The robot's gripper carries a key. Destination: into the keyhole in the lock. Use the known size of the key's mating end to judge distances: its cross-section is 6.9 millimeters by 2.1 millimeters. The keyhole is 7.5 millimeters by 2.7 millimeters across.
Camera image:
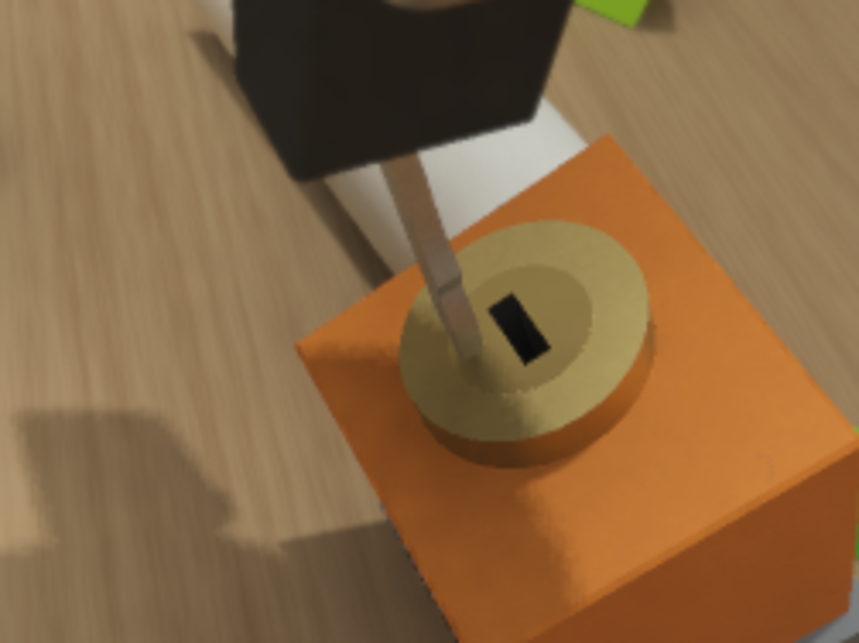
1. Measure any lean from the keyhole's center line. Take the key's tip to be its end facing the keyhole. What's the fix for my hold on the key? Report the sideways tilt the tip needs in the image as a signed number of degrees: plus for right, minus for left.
2°
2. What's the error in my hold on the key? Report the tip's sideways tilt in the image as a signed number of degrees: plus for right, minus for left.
-2°
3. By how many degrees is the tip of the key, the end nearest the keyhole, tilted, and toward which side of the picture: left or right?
2° to the left
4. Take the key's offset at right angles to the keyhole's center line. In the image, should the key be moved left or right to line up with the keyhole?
Right
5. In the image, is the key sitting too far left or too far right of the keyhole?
Left
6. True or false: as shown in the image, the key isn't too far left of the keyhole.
False
